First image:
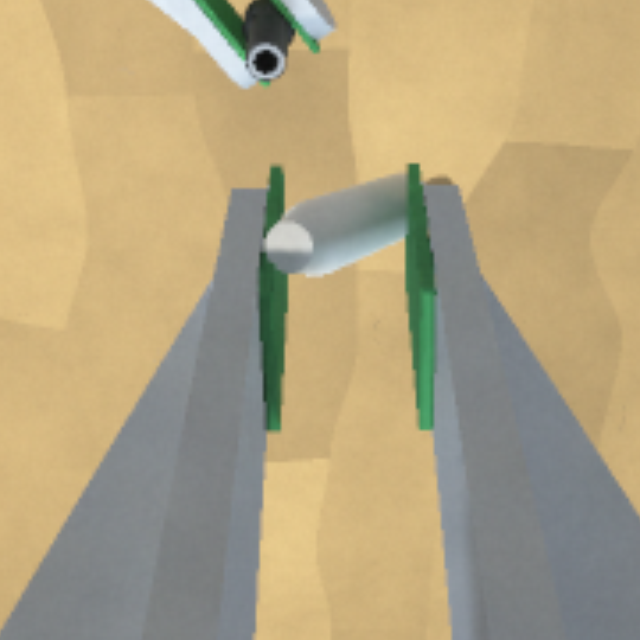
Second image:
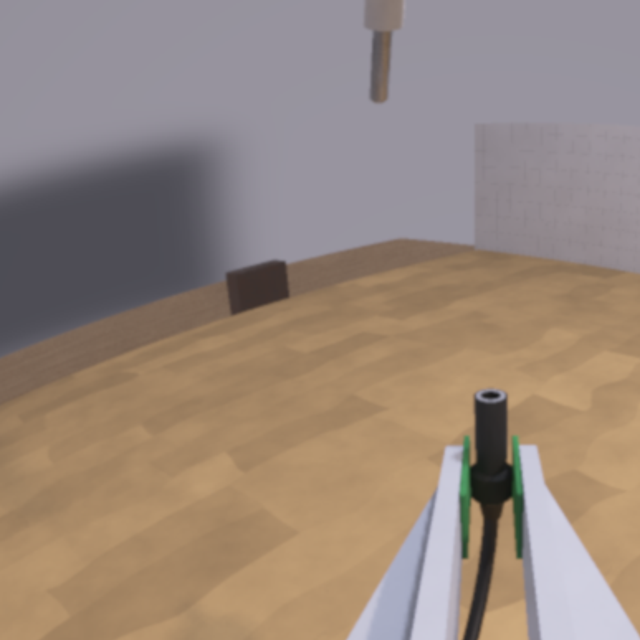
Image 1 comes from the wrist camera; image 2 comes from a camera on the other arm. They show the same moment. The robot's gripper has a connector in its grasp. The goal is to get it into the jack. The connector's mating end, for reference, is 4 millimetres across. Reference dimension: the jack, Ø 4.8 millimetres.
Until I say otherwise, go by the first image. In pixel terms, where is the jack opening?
[266, 61]

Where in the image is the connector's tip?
[442, 189]

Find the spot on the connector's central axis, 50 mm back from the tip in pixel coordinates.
[305, 241]

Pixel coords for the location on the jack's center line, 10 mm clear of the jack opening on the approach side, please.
[264, 79]

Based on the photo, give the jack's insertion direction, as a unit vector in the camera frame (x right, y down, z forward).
[-0.03, -0.46, 0.89]

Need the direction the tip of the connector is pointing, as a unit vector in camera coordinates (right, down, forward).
[0.35, -0.15, 0.92]

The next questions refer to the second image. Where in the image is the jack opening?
[490, 395]

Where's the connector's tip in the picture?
[378, 100]

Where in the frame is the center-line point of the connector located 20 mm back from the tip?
[383, 16]

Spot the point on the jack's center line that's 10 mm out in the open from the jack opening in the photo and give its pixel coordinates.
[490, 354]

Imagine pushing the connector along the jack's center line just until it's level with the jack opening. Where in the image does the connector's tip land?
[394, 376]

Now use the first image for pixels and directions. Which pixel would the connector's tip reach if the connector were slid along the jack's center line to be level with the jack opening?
[408, 41]

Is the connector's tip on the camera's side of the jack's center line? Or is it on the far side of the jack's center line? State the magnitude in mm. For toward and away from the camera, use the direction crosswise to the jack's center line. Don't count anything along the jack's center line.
camera's side, 2 mm

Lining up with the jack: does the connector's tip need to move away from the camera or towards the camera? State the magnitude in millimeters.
away, 2 mm

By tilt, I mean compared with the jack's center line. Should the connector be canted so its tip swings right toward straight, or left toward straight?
Left

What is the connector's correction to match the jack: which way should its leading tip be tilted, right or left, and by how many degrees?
Left, 21 degrees

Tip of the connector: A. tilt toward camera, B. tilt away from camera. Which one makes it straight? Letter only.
A

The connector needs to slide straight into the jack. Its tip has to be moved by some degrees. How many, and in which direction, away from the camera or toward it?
19 degrees, toward the camera.
